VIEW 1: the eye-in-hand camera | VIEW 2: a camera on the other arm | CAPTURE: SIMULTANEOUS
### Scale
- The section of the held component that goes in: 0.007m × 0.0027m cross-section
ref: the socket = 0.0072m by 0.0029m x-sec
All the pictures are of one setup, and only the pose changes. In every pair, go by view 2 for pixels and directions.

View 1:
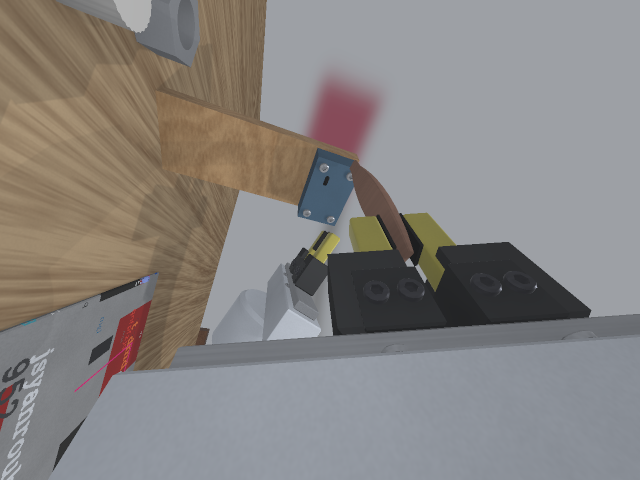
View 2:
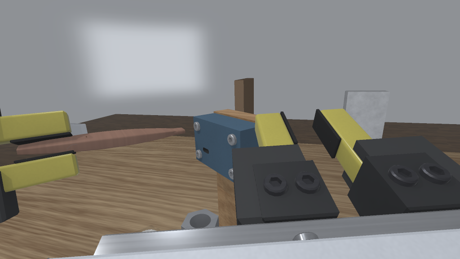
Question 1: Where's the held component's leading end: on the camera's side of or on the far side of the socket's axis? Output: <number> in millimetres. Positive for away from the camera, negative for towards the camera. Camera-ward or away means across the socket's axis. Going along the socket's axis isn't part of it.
13
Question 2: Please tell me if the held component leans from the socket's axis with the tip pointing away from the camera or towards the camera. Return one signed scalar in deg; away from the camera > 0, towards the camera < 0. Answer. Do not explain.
1
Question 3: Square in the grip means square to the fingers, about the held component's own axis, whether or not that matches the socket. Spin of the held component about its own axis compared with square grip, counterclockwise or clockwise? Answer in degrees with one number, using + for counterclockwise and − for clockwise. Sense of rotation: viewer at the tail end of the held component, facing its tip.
-27
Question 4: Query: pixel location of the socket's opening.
[205, 150]
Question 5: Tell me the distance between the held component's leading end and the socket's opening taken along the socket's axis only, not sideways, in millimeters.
6

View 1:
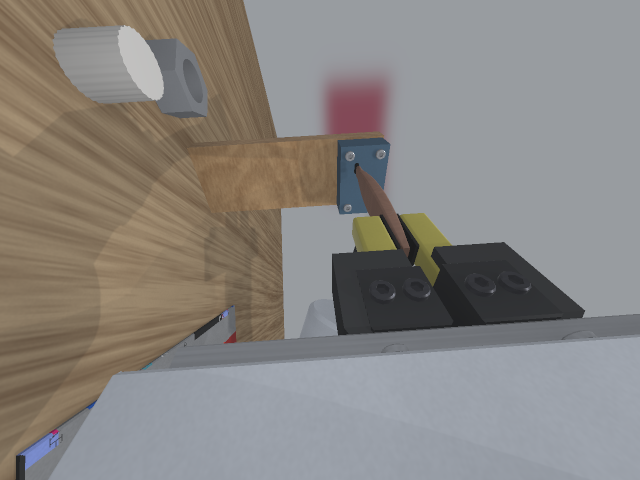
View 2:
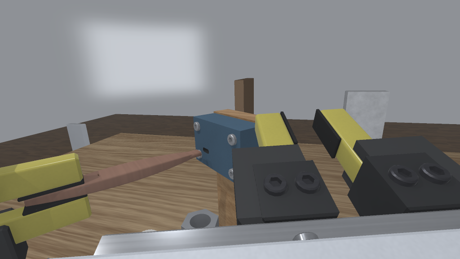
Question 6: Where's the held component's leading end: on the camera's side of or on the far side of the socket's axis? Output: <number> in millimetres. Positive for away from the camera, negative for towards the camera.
0
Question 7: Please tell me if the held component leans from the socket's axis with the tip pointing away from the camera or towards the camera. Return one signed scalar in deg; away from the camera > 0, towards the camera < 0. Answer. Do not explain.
0
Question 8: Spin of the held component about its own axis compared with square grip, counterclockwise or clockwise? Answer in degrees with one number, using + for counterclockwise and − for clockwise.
0
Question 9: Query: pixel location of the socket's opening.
[205, 150]
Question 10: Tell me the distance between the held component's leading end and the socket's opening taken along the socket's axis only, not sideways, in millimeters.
5

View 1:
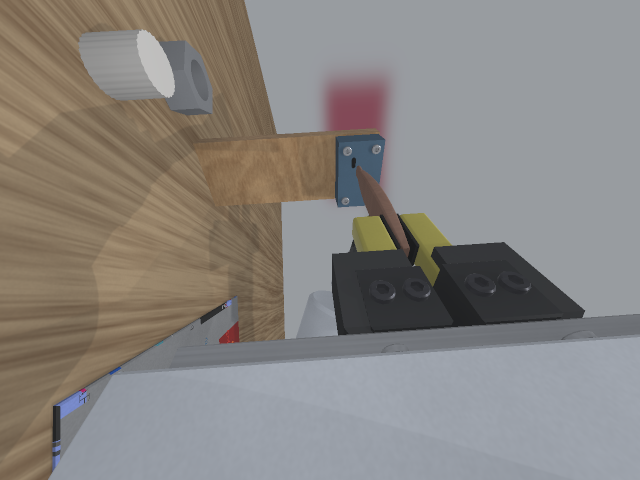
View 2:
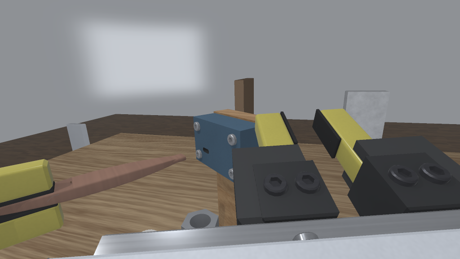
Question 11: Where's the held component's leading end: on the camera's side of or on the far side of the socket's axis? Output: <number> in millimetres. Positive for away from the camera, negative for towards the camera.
0
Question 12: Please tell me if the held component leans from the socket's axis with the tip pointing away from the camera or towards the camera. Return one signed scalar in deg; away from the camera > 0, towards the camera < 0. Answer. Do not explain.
0
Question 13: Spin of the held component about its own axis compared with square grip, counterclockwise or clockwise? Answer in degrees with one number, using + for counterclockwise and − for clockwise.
0
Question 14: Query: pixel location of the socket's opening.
[205, 150]
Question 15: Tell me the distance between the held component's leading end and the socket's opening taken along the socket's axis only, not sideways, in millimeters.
15

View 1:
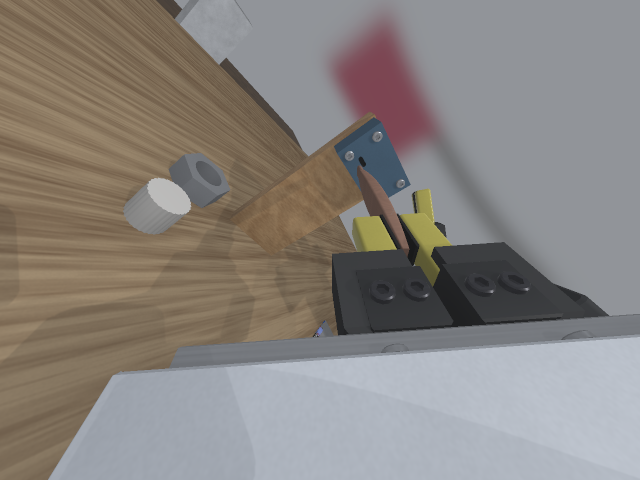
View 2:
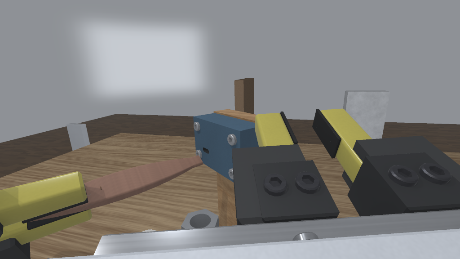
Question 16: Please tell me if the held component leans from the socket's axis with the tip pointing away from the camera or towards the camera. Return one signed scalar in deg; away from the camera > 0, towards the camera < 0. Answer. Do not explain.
0
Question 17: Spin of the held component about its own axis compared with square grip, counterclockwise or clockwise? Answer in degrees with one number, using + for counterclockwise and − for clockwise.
0
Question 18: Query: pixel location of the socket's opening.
[205, 150]
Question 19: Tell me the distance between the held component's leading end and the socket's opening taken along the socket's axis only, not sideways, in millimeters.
5
